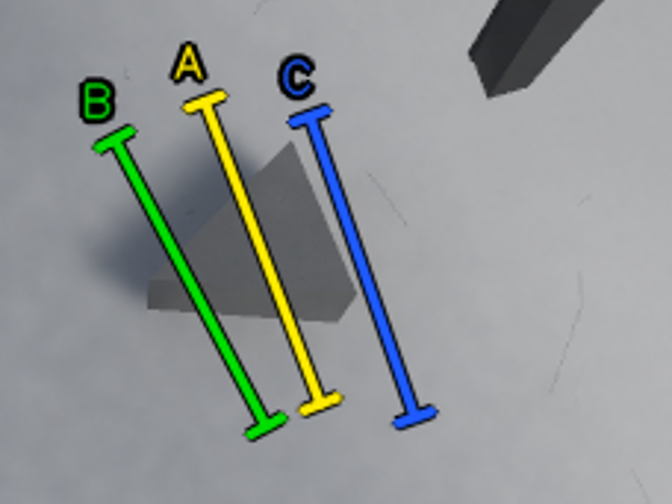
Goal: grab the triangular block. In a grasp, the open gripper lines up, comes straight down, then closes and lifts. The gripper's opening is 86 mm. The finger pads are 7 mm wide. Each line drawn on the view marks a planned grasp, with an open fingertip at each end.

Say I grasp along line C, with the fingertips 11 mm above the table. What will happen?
The fingers miss it, and close on air.
